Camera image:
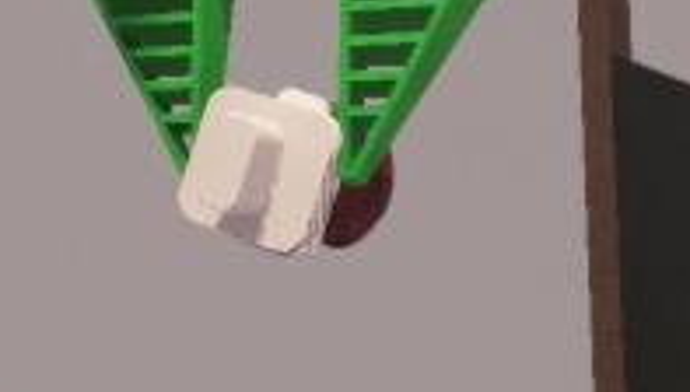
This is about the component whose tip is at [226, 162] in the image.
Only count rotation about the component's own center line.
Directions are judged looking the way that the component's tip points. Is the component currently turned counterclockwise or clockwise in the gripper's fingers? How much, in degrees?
Counterclockwise, 19°
